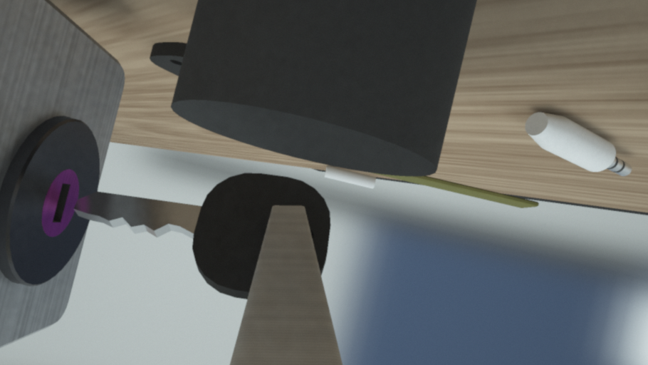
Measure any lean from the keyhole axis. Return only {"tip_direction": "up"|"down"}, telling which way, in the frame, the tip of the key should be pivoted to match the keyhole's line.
{"tip_direction": "up"}
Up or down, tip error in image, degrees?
Down 6°
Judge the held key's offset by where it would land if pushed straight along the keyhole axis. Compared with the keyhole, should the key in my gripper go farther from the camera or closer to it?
It should go closer to the camera.
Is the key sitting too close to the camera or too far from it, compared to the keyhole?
Too far
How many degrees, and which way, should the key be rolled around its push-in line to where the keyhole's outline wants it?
29° counterclockwise.
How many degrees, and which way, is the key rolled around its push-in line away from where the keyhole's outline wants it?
29° clockwise.
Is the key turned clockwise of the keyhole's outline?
Yes.
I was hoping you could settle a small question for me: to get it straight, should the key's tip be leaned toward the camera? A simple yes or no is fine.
Yes
